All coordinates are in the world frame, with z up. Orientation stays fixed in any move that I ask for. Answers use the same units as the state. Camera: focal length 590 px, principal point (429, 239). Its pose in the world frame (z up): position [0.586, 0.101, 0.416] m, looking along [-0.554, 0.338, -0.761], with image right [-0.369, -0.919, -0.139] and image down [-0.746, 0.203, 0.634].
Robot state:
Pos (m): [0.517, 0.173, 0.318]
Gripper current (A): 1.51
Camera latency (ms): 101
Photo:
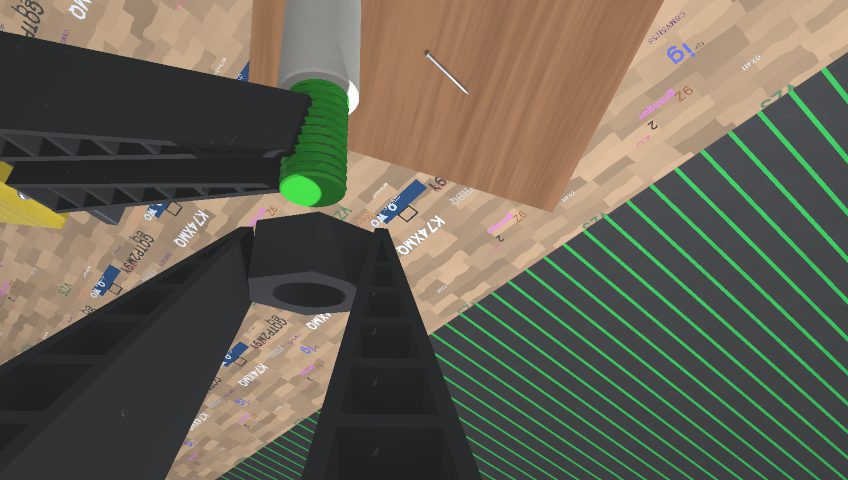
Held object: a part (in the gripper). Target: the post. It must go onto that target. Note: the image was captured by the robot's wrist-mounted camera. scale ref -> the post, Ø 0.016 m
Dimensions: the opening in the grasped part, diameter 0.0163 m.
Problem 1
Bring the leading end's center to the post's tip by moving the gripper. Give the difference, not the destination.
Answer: [0.007, 0.000, -0.009]
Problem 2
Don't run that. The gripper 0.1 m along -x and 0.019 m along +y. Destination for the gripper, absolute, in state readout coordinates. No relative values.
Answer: [0.417, 0.192, 0.318]
